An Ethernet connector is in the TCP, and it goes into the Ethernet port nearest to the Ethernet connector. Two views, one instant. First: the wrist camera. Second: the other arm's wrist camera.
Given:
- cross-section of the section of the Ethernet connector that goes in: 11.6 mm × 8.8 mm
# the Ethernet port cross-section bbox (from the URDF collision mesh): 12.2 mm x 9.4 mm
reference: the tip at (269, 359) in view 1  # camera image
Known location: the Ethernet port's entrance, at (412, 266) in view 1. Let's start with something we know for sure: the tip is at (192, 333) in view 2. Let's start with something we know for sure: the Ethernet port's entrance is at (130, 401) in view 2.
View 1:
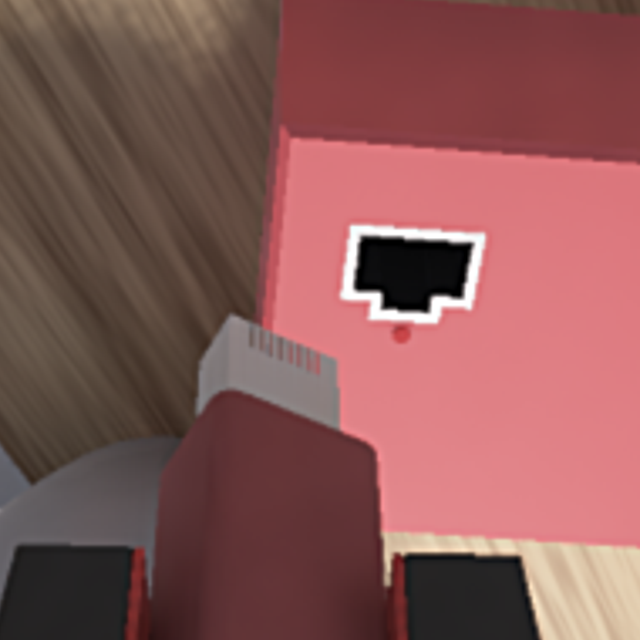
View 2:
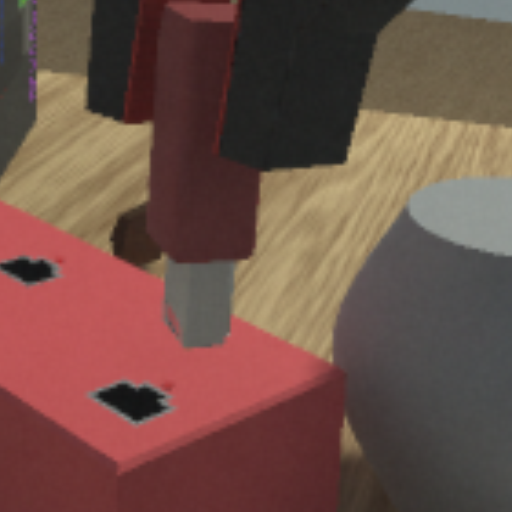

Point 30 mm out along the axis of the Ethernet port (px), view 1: (431, 442)
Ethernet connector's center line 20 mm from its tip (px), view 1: (267, 503)
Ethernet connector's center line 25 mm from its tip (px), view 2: (203, 185)
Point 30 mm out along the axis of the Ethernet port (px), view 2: (134, 239)
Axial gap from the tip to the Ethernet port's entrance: 18.6 mm
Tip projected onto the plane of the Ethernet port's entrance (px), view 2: (188, 436)
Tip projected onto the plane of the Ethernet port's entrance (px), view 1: (271, 257)
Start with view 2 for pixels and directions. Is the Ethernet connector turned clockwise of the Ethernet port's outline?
Yes.
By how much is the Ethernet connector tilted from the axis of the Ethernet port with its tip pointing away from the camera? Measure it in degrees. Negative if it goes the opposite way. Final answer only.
-3
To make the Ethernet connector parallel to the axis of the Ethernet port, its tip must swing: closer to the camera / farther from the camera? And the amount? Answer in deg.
3° farther
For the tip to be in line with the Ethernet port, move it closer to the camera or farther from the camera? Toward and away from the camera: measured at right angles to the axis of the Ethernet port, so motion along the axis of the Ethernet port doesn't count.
Farther
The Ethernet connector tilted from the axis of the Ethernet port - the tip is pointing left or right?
Left
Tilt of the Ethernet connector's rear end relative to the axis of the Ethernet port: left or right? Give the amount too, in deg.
2° right
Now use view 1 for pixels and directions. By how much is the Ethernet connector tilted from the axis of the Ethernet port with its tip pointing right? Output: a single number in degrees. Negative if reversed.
0
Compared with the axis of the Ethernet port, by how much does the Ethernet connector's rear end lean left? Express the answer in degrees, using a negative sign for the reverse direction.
0
